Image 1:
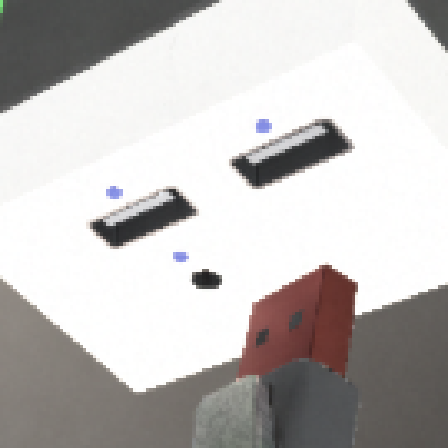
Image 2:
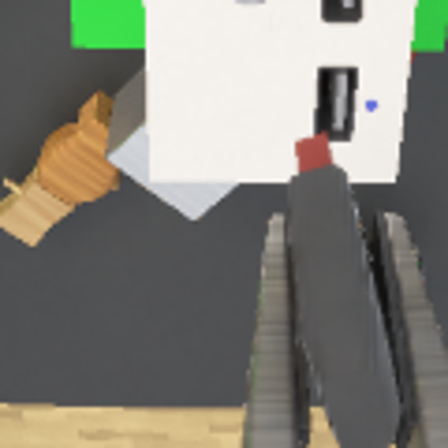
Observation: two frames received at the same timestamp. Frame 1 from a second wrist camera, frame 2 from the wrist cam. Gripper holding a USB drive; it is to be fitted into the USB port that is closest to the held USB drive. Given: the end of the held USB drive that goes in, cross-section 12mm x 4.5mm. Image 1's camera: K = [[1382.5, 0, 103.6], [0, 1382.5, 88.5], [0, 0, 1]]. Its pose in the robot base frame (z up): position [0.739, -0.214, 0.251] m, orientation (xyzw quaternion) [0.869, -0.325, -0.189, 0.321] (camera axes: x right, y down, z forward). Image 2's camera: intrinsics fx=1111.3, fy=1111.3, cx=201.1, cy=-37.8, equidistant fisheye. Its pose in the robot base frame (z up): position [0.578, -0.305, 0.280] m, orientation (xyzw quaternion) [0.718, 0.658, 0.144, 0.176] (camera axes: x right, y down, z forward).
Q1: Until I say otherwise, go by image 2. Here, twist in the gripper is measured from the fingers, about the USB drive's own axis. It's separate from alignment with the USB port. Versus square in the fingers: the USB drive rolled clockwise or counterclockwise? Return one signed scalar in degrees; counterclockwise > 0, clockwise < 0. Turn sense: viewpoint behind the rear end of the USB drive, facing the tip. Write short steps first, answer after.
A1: Across its tip, its midline runs from [304, 178] to [337, 169]
Square in the fingers, that would run from [304, 173] to [337, 173]
So it's rolled about 17° counterclockwise
Answer: 17

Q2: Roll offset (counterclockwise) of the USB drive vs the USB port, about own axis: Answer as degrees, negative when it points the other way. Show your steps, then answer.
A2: Across its tip, its midline runs from [304, 178] to [337, 169]
Matched to the USB port, that would run from [304, 173] to [337, 173]
So it's rolled about 17° counterclockwise
Answer: 17

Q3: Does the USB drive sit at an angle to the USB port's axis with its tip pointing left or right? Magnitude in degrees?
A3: 2° left

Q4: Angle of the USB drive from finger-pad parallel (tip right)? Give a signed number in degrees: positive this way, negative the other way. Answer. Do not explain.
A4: 1

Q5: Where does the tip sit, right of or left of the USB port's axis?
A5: Left

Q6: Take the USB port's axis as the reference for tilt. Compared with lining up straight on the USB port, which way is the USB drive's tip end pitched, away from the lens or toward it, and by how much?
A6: Away from the lens, 9°

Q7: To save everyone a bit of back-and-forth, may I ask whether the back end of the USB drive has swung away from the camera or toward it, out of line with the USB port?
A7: Toward
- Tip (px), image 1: [304, 292]
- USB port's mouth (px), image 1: [290, 154]
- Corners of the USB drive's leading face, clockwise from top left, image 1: [251, 301], [326, 260], [360, 282], [284, 321]
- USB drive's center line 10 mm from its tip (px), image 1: [289, 376]
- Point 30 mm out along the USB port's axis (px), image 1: [283, 383]
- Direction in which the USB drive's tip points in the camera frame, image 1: [0.24, -0.73, 0.64]
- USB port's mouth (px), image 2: [335, 104]
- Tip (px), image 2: [320, 173]
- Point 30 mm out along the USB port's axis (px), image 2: [353, 236]
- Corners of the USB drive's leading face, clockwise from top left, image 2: [293, 139], [326, 131], [347, 206], [315, 214]
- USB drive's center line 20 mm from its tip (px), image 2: [333, 253]
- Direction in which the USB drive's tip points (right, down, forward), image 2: [0.02, -0.30, 0.95]
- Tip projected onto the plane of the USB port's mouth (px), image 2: [313, 104]
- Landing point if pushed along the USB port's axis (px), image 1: [306, 172]

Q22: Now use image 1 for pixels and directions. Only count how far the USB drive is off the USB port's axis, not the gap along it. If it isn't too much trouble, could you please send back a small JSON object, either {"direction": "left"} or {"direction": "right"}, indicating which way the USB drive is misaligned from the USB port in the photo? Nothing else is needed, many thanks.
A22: {"direction": "right"}

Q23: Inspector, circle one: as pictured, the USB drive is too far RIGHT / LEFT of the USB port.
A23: Right
